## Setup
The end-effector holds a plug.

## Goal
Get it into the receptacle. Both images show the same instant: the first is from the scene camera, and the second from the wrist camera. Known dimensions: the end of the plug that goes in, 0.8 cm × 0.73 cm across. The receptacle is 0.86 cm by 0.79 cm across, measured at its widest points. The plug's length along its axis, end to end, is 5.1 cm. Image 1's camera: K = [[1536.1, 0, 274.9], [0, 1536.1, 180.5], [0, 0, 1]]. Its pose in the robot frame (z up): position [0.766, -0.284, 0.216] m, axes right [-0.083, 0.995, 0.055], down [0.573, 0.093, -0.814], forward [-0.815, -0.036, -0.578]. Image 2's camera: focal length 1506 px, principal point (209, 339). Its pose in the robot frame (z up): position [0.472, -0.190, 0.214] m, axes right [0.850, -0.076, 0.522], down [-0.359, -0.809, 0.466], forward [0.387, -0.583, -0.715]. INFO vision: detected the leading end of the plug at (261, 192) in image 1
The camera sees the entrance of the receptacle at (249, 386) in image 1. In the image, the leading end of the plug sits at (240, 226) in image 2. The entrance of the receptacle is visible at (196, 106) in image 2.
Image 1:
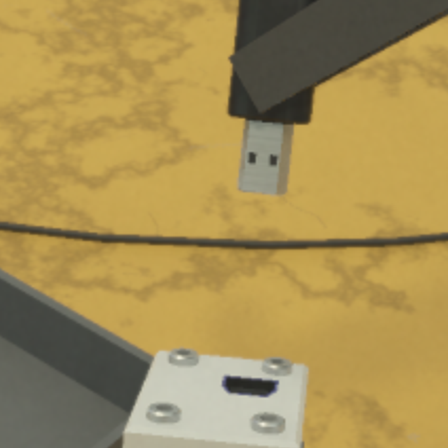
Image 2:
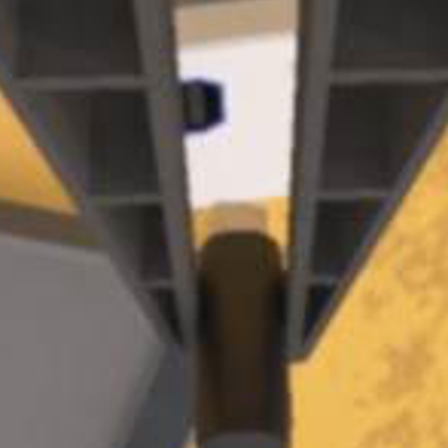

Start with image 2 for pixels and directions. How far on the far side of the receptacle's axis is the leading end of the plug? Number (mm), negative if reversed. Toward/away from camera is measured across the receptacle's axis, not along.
0.9
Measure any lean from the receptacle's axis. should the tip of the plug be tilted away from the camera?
no
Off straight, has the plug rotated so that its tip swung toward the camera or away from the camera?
Away from the camera
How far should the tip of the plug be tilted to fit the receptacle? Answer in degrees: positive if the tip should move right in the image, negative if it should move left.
-8°
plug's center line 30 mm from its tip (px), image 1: (280, 12)
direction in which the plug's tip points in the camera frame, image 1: [-0.11, 0.99, 0.06]
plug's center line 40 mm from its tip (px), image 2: (243, 411)
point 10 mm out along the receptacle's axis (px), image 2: (206, 137)
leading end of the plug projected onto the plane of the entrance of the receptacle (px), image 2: (203, 110)
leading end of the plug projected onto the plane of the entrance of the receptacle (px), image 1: (244, 388)
